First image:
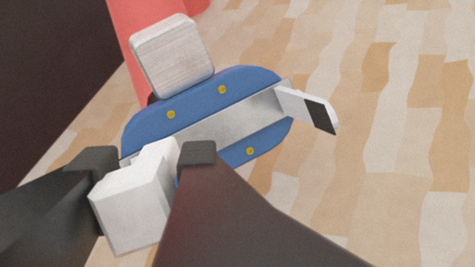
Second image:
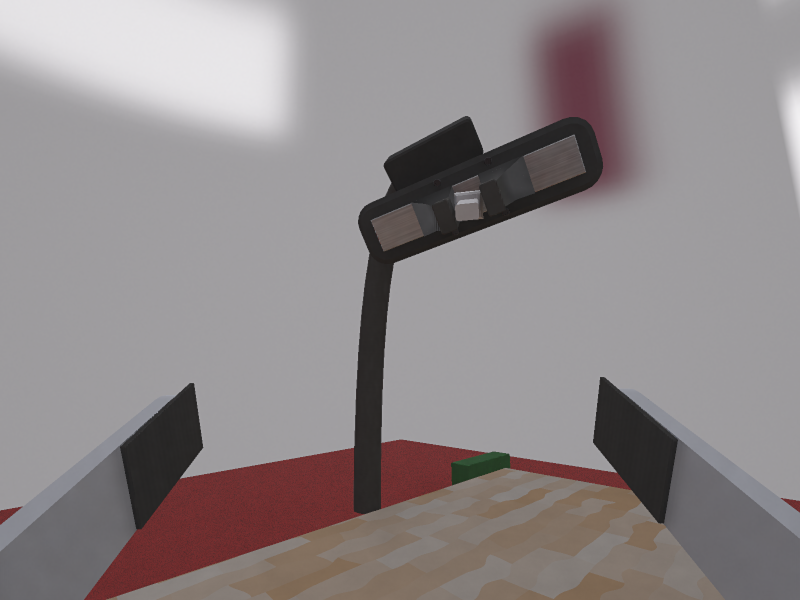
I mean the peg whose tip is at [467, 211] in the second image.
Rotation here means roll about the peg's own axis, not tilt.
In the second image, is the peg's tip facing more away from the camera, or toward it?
Toward
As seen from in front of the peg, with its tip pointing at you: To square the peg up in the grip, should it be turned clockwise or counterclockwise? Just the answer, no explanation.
Counterclockwise
